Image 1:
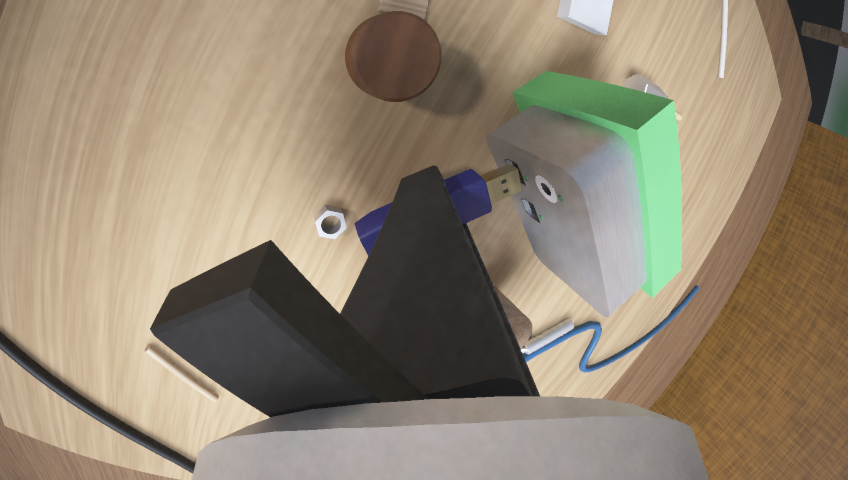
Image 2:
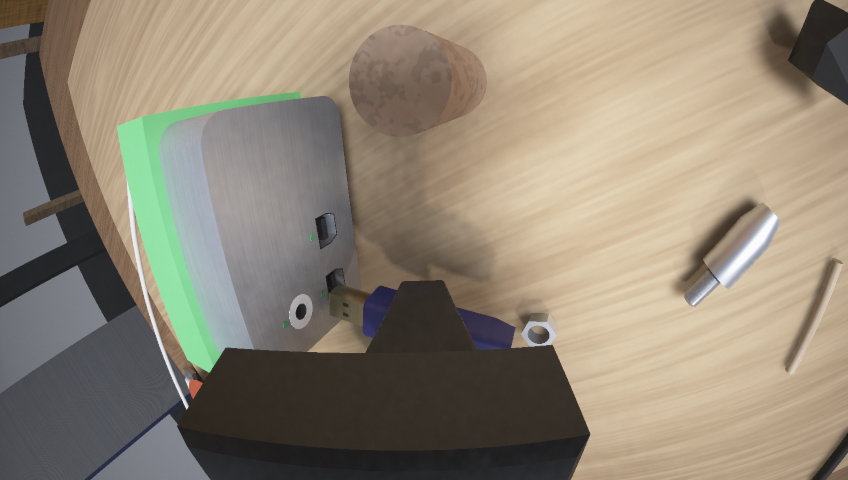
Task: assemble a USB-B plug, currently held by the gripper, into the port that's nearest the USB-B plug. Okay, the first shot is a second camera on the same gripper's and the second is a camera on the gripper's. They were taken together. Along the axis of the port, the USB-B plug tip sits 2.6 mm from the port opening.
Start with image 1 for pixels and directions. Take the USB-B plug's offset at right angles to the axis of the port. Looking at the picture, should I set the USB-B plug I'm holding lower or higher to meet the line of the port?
higher

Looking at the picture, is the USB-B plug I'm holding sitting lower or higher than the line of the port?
lower

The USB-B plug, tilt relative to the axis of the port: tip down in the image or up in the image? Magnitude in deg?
down, 12 degrees

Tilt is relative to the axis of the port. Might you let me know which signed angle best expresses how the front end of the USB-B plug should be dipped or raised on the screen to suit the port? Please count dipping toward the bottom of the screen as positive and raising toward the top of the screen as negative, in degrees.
-12°

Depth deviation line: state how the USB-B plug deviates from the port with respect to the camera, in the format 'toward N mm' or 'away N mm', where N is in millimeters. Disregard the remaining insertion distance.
toward 5.0 mm

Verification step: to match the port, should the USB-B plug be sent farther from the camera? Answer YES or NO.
YES

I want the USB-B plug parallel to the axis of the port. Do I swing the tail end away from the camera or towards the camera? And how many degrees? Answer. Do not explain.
away, 2 degrees

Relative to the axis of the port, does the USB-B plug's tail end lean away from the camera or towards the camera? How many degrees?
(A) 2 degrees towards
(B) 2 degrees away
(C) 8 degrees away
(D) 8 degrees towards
A
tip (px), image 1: (514, 175)
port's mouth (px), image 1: (514, 170)
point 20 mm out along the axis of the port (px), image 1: (467, 204)
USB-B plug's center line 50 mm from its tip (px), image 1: (369, 238)
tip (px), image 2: (335, 297)
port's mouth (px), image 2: (336, 283)
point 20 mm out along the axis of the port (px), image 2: (393, 294)
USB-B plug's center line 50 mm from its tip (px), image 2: (500, 347)
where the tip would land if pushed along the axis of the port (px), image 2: (328, 296)
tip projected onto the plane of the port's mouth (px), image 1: (520, 171)

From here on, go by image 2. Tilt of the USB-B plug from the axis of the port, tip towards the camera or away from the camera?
towards

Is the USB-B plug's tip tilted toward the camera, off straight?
Yes.

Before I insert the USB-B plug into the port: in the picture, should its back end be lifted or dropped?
Lifted
